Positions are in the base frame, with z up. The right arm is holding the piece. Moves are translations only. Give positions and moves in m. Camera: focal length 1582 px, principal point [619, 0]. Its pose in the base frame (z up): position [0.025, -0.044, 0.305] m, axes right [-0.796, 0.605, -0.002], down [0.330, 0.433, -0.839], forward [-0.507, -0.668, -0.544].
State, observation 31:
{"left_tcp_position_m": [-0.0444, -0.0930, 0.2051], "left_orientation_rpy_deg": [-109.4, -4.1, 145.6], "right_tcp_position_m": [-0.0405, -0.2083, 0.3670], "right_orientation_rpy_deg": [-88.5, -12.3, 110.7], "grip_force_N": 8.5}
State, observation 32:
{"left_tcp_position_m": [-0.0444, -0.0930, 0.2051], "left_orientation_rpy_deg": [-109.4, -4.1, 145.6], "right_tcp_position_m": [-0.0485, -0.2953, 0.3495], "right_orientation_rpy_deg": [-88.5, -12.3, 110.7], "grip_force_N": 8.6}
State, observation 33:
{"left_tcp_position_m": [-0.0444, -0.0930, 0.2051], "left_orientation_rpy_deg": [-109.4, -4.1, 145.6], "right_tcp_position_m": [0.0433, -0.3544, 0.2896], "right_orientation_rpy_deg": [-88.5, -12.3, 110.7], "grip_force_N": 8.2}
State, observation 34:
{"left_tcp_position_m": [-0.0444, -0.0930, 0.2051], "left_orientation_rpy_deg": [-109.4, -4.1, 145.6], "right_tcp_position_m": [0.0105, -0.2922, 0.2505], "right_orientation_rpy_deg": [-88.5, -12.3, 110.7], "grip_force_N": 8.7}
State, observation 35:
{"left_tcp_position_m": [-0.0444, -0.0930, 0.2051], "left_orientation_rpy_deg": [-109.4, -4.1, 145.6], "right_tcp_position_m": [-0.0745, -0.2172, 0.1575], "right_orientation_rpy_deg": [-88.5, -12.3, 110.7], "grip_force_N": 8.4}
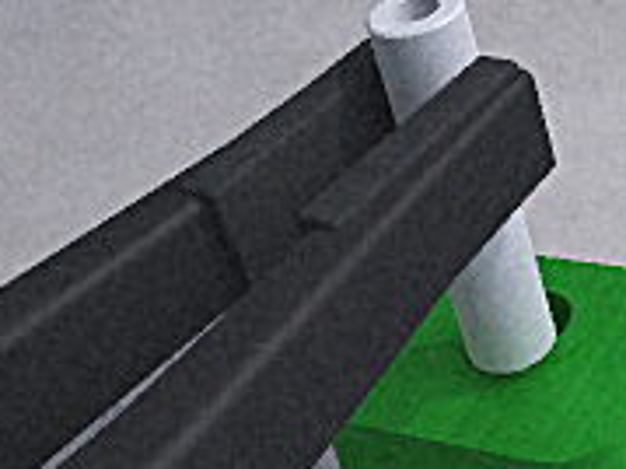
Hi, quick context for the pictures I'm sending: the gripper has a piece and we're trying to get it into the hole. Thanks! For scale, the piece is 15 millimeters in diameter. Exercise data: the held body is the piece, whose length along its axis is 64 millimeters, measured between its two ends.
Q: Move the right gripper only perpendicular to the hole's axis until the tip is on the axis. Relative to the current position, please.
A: [-0.0057, -0.0042, -0.0002]
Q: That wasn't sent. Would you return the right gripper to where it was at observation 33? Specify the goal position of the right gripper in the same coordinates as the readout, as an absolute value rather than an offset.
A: [0.0433, -0.3544, 0.2896]
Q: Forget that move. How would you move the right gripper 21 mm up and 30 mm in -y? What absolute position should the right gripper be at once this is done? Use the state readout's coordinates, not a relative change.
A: [-0.0745, -0.2472, 0.1785]
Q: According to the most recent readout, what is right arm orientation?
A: [-88.5, -12.3, 110.7]
